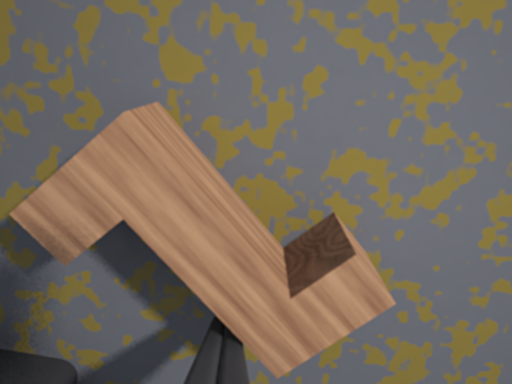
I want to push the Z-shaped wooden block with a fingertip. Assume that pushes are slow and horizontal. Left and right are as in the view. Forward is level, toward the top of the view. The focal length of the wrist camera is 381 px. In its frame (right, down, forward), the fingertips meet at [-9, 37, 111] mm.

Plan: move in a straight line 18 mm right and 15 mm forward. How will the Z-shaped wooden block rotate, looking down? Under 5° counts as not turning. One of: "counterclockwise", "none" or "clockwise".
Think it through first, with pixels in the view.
The push goes from [226, 319] to [288, 274].
In the view, it goes mostly right.
The center of mass is at [215, 235].
The push's line passes below the center of mass.
Pushing right, below the center of mass, turns it counterclockwise.
Answer: counterclockwise
